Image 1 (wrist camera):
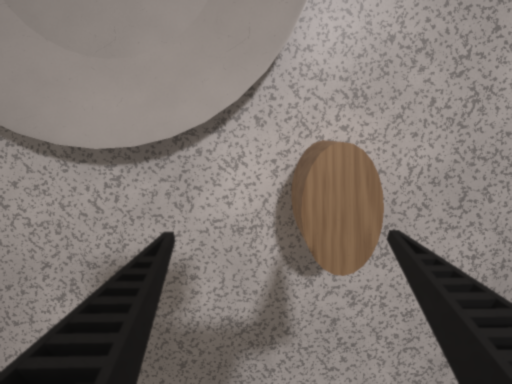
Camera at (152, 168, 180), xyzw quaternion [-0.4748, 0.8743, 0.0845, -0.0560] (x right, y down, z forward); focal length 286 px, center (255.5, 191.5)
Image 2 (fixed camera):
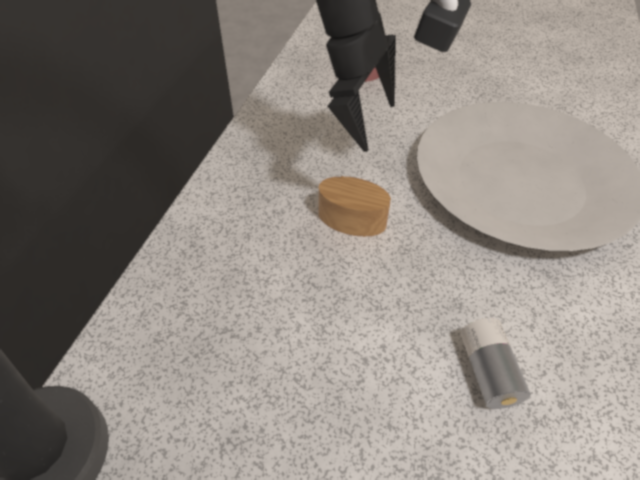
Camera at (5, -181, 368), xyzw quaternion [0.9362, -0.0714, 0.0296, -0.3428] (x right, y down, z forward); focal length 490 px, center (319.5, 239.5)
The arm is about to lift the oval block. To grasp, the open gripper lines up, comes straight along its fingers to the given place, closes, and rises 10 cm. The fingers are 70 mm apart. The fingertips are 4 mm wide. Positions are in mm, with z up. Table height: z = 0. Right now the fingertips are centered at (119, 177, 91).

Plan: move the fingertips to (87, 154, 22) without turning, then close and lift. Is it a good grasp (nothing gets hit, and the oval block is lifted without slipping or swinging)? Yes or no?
Yes

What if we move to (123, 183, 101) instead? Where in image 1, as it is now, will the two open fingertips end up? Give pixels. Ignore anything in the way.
(139, 249) and (378, 247)

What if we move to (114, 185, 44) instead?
(192, 218) and (333, 217)

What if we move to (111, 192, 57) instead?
(177, 241) and (332, 239)
